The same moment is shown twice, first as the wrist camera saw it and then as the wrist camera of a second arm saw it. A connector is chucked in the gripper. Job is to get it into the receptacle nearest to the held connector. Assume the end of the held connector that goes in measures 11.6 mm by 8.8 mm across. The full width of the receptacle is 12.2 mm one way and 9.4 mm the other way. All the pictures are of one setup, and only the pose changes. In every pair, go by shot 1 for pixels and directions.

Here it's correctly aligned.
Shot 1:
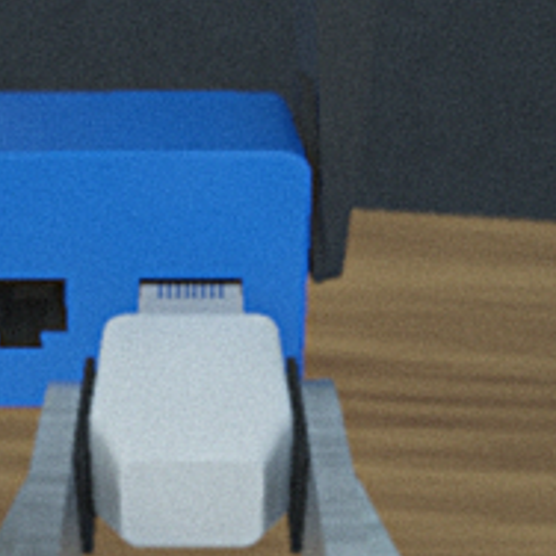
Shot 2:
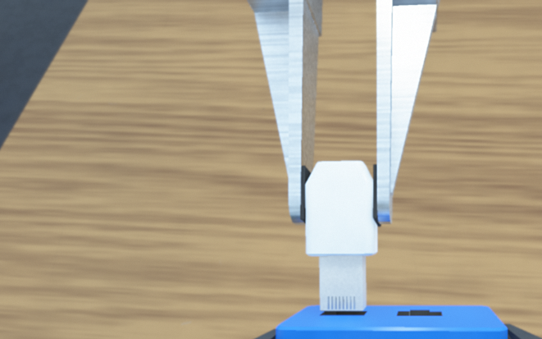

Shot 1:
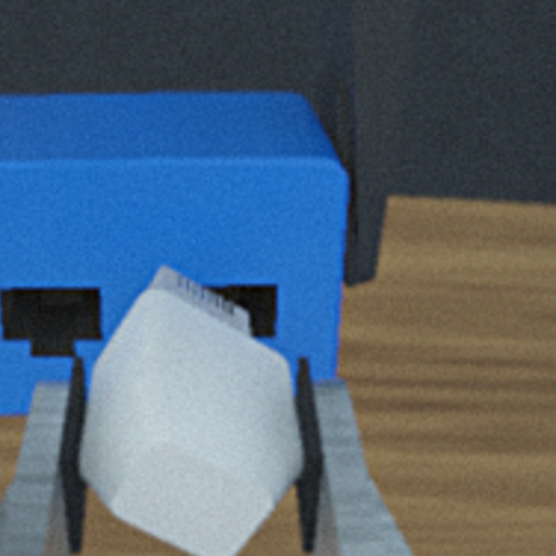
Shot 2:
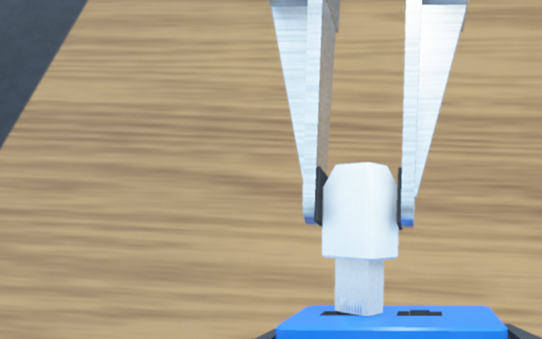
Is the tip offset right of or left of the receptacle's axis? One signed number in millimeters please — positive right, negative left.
-4.2
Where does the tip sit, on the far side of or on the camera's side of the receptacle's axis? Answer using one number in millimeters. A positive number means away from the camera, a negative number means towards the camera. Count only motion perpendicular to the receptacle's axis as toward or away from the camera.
-1.0
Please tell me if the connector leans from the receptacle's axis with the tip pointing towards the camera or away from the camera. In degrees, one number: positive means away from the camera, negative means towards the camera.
1
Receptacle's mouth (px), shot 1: [226, 312]

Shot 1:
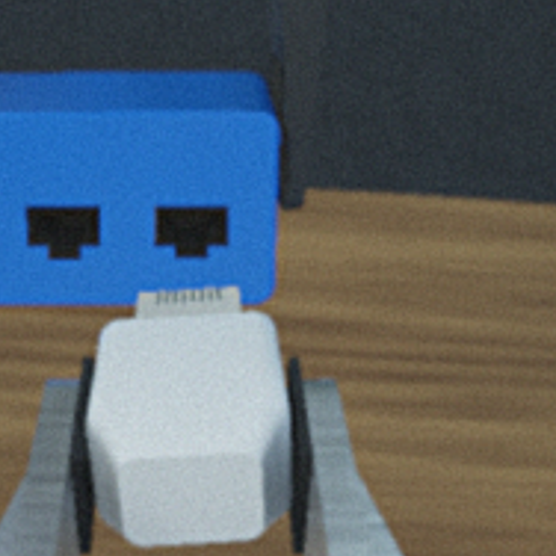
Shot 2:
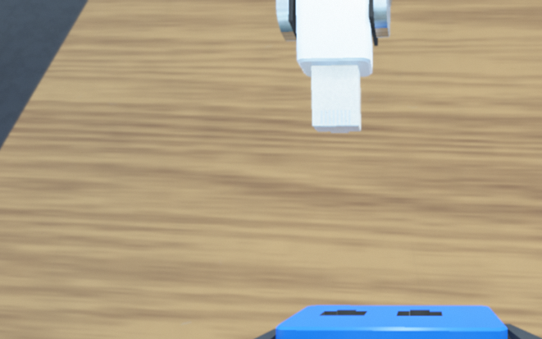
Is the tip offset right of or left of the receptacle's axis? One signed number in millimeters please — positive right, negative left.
-0.2
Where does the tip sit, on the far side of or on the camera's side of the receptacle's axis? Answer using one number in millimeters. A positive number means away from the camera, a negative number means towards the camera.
-6.9
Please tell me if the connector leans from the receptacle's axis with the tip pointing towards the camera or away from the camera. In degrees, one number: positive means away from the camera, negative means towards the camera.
1
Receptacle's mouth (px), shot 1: [191, 226]

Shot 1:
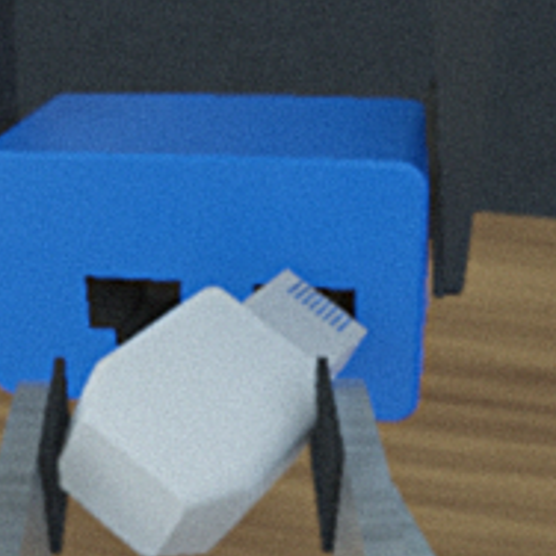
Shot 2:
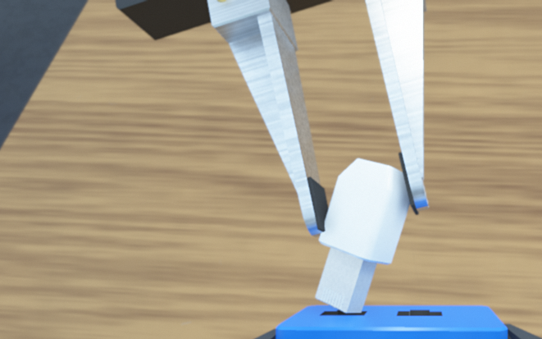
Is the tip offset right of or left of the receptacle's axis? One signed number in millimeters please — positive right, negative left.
1.3
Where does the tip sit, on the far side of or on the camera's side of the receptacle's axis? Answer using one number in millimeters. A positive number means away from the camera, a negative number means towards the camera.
-0.9
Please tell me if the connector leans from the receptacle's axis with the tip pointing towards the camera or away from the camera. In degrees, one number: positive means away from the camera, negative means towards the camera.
-5
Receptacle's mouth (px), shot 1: [304, 314]
